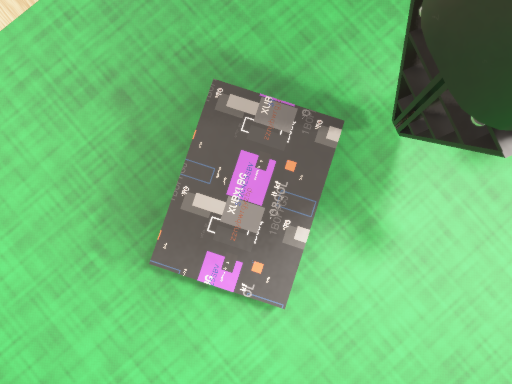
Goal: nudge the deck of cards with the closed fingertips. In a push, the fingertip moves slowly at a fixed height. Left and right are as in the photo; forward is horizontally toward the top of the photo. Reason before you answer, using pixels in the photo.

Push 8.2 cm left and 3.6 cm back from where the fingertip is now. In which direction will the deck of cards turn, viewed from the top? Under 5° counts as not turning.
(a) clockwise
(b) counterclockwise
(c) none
Center of mass: (248, 193)
Path: (402, 124) to (242, 195)
The line of the push goes through the center of mass.
The fingertip meets that side 42° from head-on, so it slides along it, and the force ends up right of the center of mass.
That turns it counterclockwise.
Answer: b
